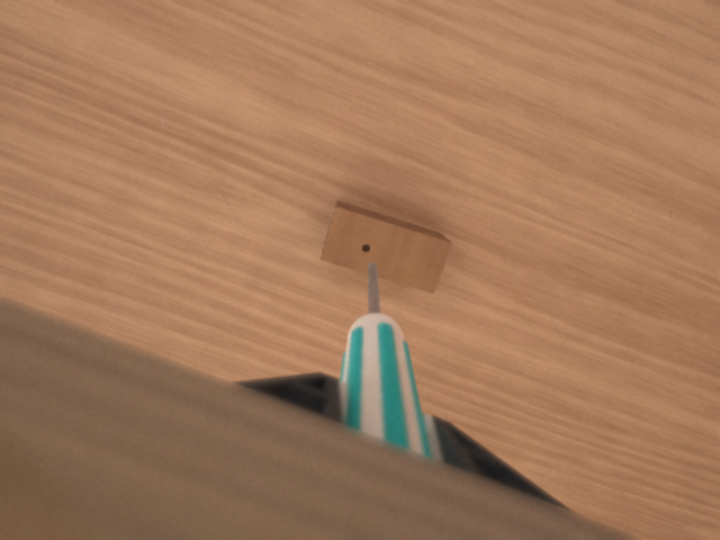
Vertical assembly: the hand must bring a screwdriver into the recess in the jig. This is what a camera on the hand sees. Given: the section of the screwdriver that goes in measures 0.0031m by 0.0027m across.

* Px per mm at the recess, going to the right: 2.5
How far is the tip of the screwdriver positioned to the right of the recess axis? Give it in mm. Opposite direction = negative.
1
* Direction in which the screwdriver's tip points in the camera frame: [0.00, -0.21, 0.98]
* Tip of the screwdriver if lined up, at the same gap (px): (369, 264)
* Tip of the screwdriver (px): (372, 266)
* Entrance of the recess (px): (366, 248)
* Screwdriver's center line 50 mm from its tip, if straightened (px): (383, 312)
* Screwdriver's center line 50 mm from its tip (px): (374, 310)
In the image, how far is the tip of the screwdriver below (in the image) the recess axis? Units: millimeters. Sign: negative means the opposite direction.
1
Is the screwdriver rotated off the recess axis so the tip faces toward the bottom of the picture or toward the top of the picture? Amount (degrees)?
0°
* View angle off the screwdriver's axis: 13°
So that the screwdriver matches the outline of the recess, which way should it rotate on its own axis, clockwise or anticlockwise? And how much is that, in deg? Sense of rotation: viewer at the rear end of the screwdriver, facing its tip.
Can't tell exactly from this view: somewhere between 4° clockwise and 32° anticlockwise. A closer look or another angle would help.
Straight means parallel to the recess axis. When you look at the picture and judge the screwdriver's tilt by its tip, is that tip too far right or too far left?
The tip is too far right.
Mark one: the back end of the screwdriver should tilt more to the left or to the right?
right
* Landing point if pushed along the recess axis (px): (368, 249)
